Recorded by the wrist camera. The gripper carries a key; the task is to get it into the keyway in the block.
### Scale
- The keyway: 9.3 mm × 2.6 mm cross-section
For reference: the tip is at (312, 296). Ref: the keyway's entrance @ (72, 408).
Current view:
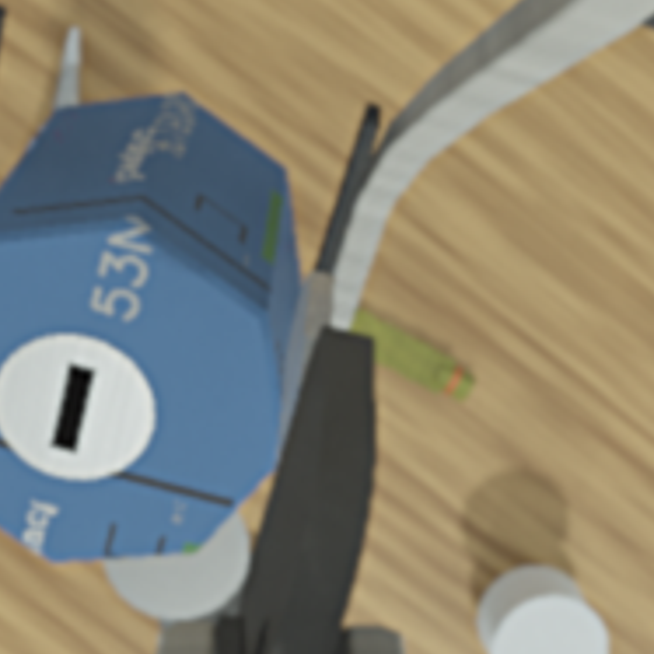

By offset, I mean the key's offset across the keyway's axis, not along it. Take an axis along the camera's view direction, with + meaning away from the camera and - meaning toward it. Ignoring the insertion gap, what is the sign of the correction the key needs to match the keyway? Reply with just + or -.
+
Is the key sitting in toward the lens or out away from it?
in
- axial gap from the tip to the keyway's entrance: 0.2 mm
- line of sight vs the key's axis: 24.4°
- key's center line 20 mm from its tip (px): (304, 408)
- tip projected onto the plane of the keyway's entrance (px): (312, 296)
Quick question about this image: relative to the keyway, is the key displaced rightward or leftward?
It's displaced rightward.
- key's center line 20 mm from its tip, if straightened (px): (304, 408)
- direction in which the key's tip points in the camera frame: [0.06, -0.44, 0.90]
